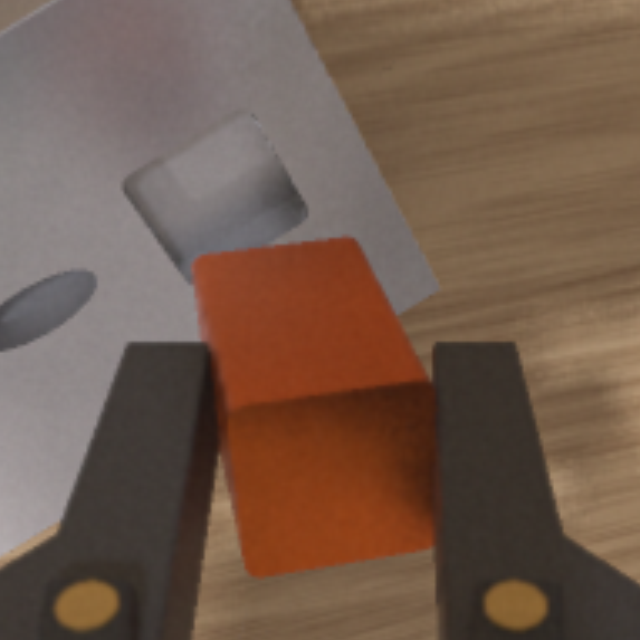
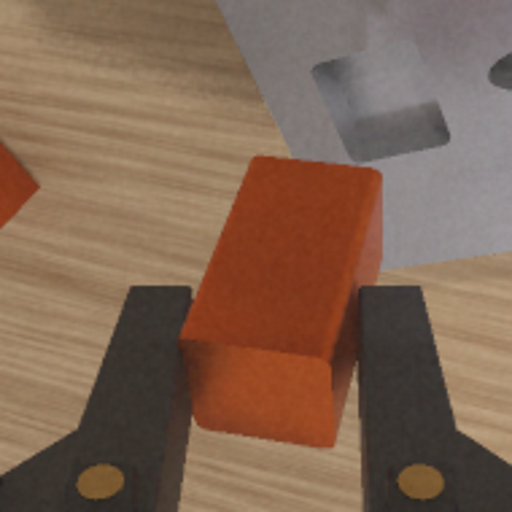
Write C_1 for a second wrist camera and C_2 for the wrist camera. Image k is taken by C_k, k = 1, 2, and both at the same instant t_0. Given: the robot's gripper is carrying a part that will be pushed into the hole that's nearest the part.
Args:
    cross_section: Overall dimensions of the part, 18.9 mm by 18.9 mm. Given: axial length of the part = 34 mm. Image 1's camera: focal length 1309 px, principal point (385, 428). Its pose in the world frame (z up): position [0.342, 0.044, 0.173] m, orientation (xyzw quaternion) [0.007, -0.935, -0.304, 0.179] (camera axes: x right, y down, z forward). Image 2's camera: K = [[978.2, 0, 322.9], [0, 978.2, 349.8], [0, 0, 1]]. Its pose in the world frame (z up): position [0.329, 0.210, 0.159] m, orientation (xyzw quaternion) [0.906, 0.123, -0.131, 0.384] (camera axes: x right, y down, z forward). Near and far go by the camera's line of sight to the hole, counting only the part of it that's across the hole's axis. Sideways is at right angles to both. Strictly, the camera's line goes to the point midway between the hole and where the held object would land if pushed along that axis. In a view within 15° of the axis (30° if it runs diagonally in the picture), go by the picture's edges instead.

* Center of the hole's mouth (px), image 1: (218, 200)
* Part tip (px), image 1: (282, 322)
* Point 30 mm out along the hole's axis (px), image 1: (280, 315)
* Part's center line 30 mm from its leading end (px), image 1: (330, 459)
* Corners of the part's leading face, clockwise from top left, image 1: (189, 256), (359, 234), (368, 383), (209, 406)
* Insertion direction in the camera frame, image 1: [-0.33, -0.57, 0.75]
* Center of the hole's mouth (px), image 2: (381, 105)
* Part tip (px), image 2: (318, 212)
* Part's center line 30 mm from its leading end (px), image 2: (266, 372)
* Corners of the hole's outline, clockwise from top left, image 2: (308, 66), (413, 37), (453, 143), (352, 165)
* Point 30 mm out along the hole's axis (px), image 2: (321, 207)
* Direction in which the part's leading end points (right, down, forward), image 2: [0.22, -0.76, 0.61]
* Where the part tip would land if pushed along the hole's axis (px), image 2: (381, 104)
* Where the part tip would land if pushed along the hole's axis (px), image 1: (217, 200)
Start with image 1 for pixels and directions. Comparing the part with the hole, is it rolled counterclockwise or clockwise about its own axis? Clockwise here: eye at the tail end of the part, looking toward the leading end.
Clockwise
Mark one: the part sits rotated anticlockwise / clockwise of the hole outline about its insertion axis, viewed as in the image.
clockwise
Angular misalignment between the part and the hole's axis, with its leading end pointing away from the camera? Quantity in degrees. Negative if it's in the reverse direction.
8
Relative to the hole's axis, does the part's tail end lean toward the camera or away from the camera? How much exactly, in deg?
Toward, 8°
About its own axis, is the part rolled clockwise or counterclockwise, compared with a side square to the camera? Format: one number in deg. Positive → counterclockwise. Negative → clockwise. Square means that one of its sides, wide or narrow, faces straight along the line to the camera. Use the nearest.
-13
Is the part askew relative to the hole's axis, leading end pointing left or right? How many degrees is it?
Right, 4°
